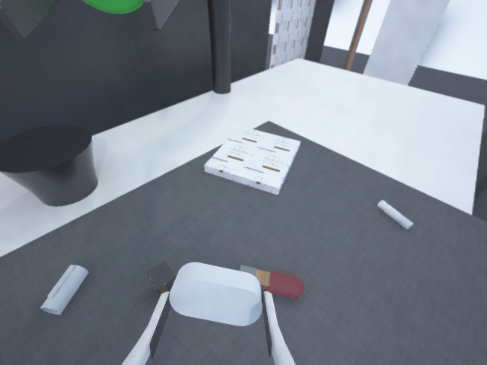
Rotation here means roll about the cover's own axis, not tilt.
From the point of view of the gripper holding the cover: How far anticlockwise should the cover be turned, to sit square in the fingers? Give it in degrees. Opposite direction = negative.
13
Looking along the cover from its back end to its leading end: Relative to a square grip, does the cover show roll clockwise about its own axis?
Yes
